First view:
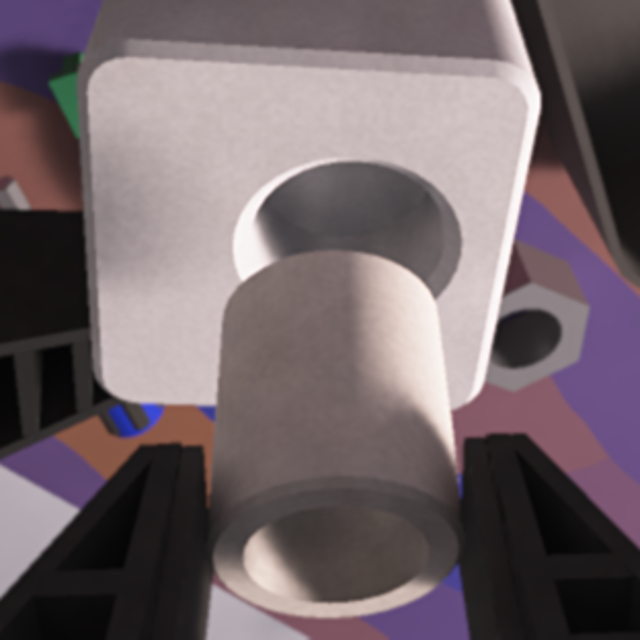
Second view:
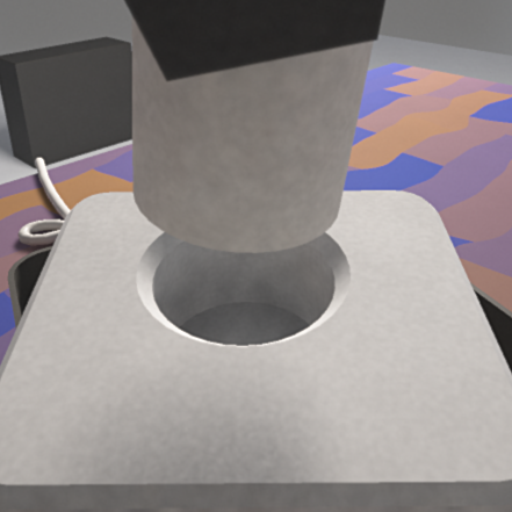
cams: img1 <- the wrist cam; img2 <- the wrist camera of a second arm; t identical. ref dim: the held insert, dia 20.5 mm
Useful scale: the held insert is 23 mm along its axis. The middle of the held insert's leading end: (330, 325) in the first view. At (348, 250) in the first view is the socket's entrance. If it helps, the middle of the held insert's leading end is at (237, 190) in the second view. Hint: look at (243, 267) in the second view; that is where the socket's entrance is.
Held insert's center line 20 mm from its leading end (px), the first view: (335, 520)
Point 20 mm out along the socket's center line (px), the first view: (354, 397)
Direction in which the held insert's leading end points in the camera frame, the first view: [-0.04, -0.61, 0.79]
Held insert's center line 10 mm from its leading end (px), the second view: (246, 97)
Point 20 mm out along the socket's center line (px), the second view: (240, 103)
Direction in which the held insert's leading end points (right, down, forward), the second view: [-0.10, 0.85, 0.52]
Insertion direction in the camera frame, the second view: [0.00, 0.84, 0.54]
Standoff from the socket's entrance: 12 mm
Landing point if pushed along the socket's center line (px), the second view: (239, 279)
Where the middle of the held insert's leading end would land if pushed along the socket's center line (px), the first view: (328, 245)

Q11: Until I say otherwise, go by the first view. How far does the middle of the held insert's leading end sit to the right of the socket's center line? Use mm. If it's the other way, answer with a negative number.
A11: -2

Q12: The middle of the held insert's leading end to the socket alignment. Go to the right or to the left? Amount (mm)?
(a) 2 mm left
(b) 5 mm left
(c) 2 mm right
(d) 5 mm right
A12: c

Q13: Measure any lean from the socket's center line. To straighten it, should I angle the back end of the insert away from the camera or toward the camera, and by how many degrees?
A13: Toward the camera, 6 degrees

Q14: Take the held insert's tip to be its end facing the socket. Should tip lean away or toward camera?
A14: away

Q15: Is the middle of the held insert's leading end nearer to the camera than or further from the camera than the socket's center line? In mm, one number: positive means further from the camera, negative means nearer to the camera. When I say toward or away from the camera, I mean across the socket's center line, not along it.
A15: -1

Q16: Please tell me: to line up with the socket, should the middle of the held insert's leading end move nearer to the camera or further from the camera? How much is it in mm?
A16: Further, 1 mm

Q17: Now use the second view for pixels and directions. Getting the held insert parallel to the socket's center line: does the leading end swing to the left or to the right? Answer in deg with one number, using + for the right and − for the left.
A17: 6

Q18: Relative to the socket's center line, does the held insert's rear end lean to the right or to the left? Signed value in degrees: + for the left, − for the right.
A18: -6

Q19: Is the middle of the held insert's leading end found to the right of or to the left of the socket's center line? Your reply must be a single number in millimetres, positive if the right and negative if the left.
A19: 0
